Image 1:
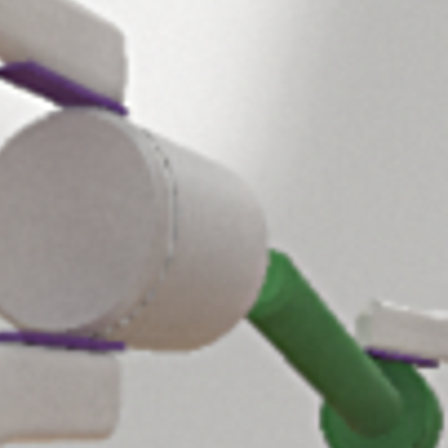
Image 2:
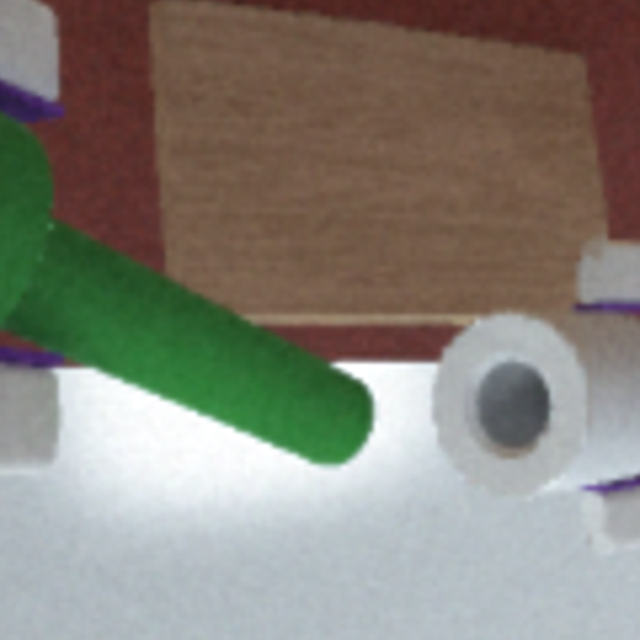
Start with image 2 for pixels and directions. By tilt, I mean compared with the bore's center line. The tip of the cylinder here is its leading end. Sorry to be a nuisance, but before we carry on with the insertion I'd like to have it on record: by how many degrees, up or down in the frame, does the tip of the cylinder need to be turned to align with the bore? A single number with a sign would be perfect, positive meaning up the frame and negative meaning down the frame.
+18.4°
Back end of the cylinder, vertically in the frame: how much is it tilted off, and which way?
18.4°, up
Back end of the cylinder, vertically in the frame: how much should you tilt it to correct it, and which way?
18.4°, down
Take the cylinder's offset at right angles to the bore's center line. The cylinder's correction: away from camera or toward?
Toward the camera.
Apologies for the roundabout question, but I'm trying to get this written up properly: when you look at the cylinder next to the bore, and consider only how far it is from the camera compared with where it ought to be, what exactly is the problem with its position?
It's too far from the camera
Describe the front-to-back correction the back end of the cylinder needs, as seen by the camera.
Leaning away from the camera
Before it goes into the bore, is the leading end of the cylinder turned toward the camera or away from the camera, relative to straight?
away
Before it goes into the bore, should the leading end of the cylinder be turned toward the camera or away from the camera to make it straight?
toward
